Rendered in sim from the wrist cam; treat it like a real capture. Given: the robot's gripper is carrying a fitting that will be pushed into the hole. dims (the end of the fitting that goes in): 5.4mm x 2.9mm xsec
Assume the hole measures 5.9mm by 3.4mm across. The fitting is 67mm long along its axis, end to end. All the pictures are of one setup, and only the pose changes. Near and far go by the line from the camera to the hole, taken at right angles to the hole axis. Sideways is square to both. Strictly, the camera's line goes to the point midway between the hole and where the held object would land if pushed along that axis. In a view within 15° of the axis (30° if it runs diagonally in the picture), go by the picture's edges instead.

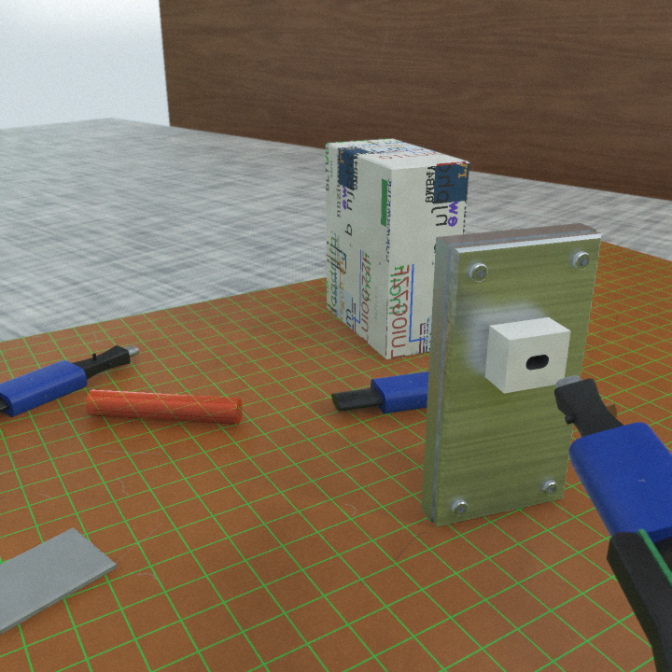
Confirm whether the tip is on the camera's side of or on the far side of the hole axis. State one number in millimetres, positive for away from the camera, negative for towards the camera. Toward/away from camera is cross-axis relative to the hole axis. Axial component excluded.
1
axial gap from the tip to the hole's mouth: 10 mm

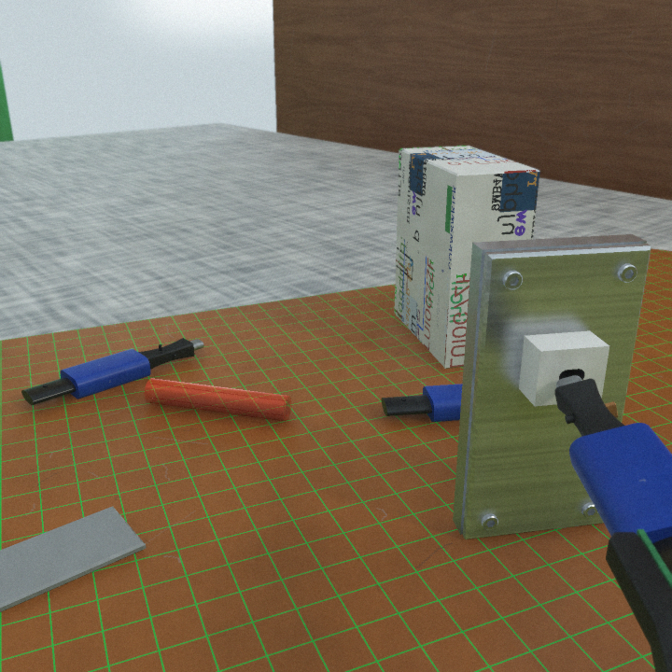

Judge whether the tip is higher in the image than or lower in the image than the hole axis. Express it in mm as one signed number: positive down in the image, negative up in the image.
1

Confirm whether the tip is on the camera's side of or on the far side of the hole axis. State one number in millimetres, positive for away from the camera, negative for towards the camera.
-1
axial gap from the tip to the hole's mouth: 2 mm

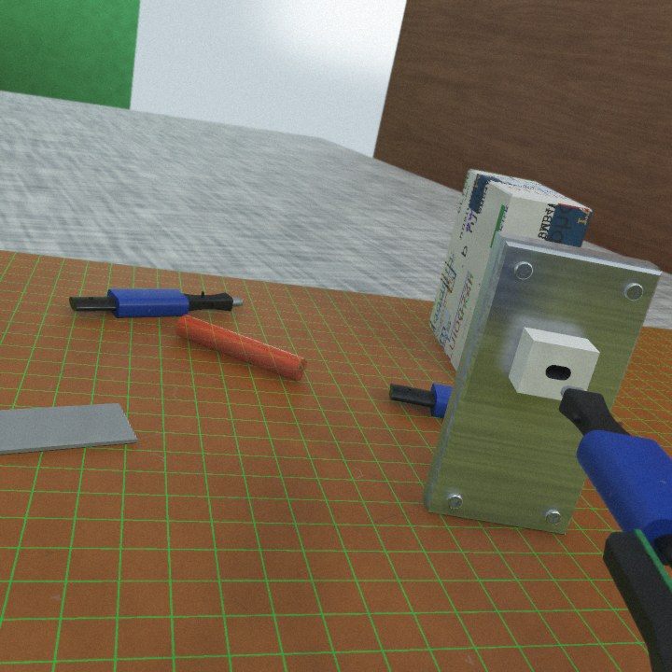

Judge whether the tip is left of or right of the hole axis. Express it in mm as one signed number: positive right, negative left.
0

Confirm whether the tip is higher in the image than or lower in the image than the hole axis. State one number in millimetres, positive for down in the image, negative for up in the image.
0
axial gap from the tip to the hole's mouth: 10 mm

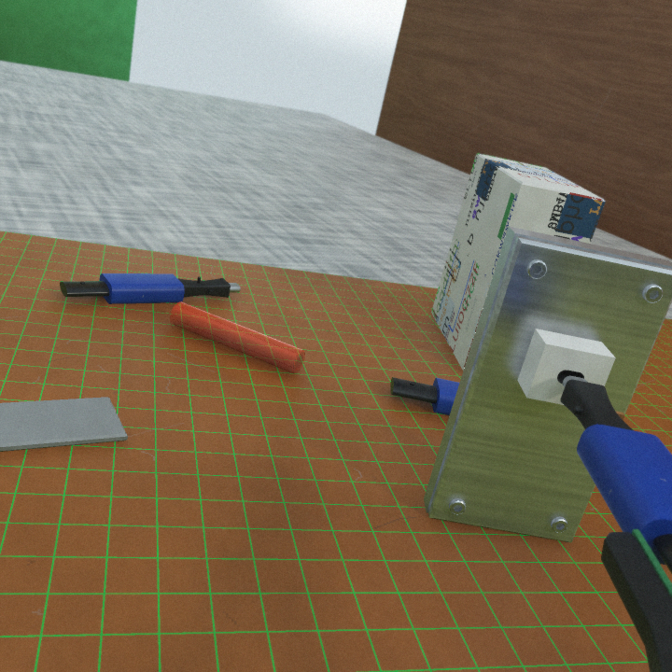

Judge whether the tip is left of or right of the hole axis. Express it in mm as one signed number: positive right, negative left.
0

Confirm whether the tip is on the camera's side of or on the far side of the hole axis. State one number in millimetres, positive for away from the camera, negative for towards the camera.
0
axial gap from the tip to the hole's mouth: 2 mm

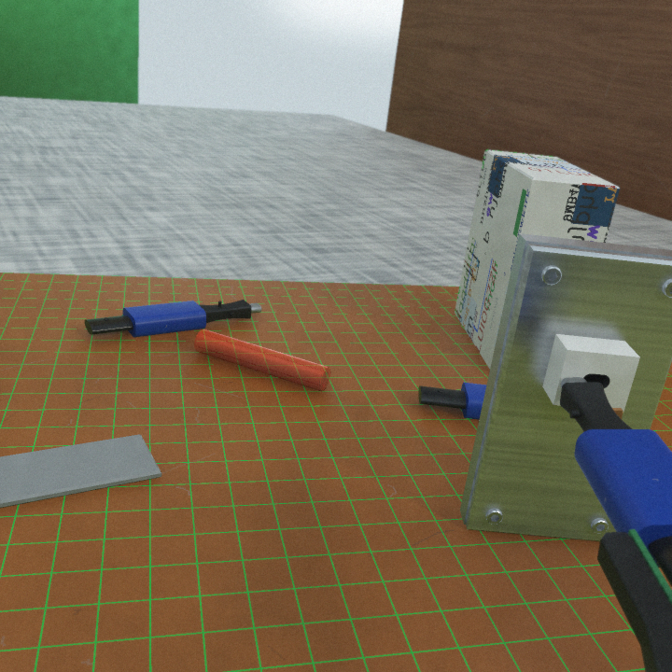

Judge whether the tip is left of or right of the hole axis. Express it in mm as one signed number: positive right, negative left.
-4
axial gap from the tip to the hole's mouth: 0 mm

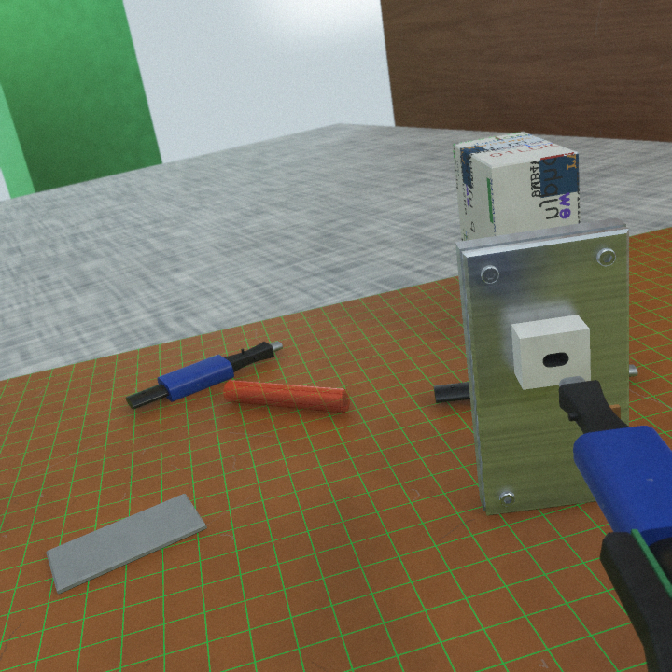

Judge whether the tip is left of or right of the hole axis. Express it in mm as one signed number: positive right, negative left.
0

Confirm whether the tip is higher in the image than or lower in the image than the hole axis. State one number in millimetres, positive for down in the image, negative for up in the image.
0
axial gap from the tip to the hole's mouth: 12 mm

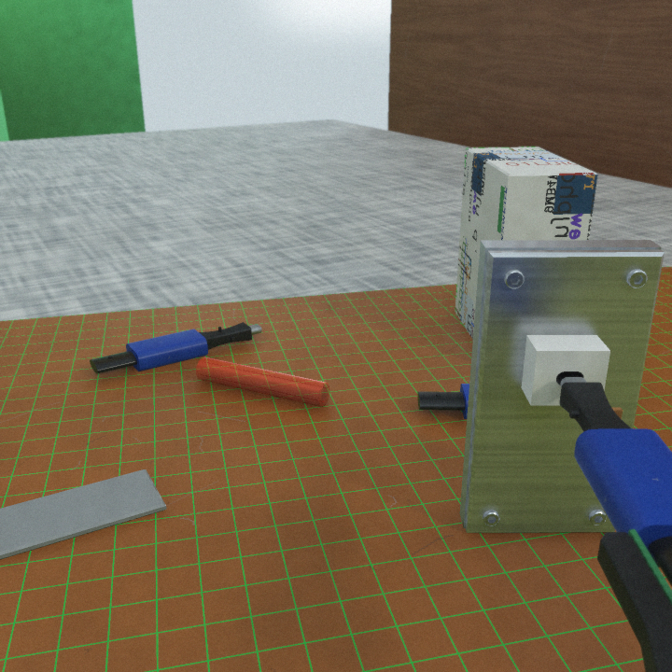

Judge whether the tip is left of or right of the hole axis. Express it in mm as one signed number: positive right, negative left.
0

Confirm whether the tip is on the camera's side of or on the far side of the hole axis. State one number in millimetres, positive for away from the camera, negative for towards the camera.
0
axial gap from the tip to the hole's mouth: 2 mm

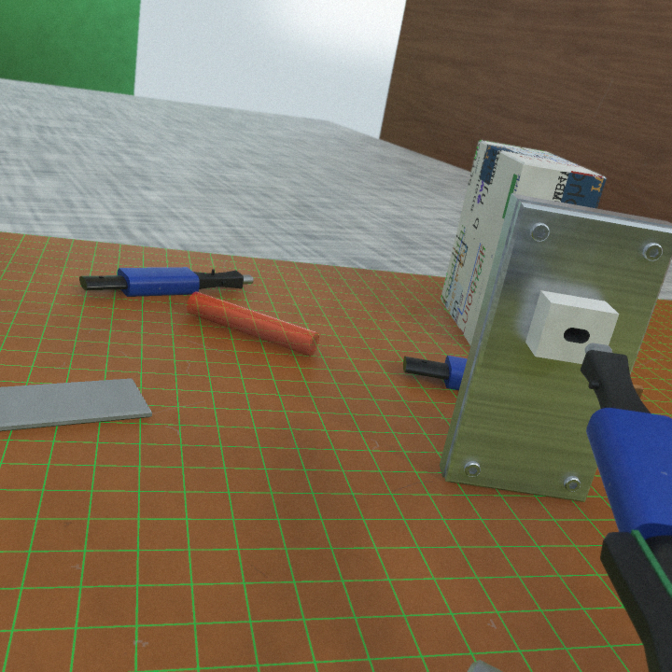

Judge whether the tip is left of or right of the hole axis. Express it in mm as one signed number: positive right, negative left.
0

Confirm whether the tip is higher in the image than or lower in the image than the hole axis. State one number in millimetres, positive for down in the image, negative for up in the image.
-2
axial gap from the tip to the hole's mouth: 12 mm
